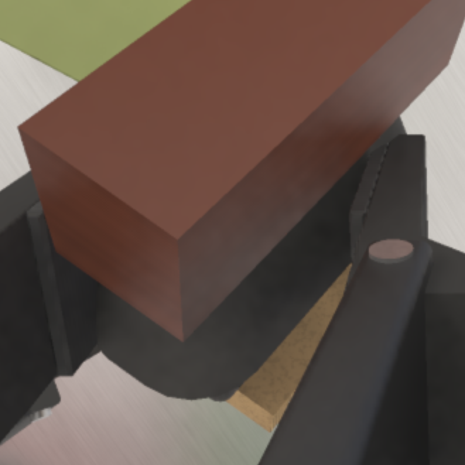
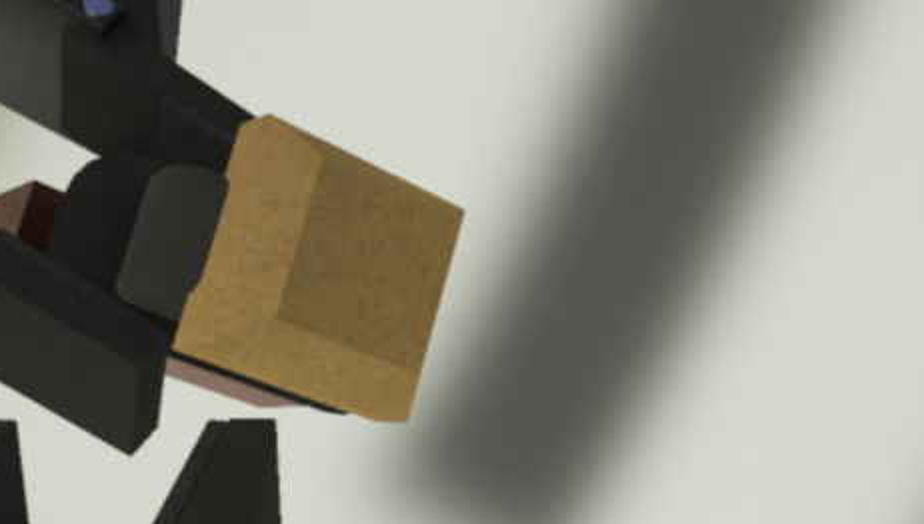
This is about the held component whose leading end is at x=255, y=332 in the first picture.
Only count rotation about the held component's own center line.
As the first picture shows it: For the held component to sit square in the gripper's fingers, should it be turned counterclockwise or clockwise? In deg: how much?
counterclockwise, 31.6 degrees

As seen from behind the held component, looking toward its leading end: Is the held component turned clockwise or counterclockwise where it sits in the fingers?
clockwise

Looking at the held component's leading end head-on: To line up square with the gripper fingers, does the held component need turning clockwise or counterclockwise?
clockwise

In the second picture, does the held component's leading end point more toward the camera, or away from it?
toward

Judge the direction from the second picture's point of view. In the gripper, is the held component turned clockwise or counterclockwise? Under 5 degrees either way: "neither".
counterclockwise
